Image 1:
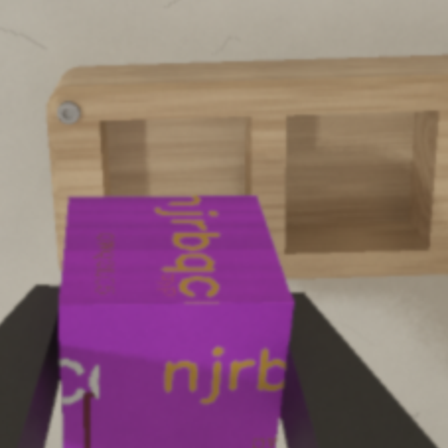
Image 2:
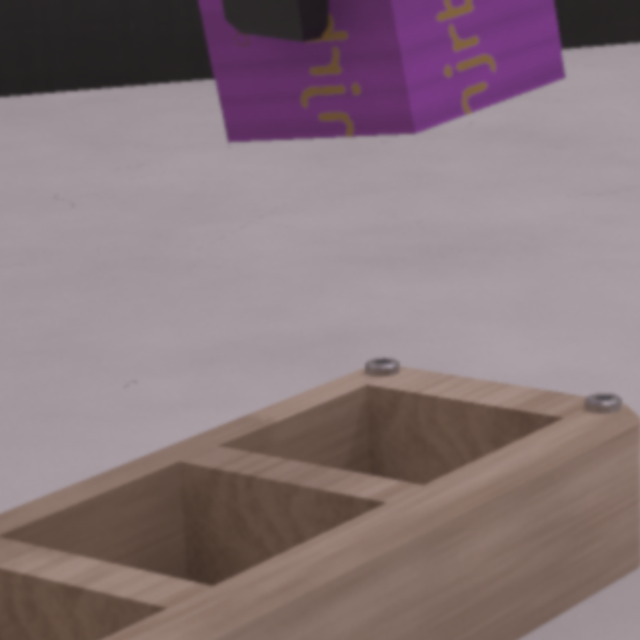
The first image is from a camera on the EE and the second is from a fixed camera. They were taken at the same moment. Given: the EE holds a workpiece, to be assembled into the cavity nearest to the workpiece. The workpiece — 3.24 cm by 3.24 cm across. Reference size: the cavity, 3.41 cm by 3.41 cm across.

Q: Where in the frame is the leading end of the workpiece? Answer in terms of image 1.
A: (160, 275)
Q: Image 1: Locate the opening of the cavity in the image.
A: (177, 189)
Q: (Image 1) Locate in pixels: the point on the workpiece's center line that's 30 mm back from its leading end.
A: (172, 390)
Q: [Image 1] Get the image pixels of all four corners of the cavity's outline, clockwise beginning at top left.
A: (99, 120), (251, 116), (251, 255), (107, 259)
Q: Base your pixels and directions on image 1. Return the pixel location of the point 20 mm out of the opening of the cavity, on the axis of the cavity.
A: (178, 223)
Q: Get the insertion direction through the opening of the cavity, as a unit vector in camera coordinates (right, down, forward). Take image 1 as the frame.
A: [0.00, -0.31, 0.95]
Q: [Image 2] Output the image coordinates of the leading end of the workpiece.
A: (398, 110)
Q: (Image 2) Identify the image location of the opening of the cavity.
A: (393, 431)
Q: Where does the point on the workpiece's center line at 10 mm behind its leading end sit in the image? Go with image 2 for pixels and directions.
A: (384, 35)
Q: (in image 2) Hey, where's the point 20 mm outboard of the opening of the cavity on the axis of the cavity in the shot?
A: (388, 289)
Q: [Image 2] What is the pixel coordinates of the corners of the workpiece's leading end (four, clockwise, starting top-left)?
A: (227, 143), (382, 89), (566, 78), (415, 134)
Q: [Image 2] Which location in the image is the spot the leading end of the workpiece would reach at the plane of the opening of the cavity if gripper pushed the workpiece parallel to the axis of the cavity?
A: (409, 425)
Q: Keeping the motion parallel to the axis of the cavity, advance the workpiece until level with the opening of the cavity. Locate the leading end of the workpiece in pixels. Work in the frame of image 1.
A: (162, 189)
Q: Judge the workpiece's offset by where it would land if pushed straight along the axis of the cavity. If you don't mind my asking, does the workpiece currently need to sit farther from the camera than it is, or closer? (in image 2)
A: closer
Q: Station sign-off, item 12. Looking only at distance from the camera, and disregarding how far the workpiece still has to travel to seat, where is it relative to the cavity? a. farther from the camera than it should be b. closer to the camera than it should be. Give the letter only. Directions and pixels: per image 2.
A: a
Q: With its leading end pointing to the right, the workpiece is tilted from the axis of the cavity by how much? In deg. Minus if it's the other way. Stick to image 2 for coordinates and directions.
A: 8
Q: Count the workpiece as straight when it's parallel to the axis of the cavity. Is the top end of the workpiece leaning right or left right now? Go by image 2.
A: Left
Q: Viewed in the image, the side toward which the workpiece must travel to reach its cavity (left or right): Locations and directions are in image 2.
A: Left
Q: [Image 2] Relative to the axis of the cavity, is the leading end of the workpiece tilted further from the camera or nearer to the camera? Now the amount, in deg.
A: nearer, 1 deg
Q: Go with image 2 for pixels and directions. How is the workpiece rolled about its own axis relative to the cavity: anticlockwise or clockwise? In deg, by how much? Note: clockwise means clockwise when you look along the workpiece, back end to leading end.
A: clockwise, 4 deg
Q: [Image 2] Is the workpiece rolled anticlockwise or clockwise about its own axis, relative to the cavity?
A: clockwise
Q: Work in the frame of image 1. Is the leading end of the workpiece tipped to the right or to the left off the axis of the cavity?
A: left
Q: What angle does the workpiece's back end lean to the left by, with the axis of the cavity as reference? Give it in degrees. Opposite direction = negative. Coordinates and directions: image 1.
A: -4
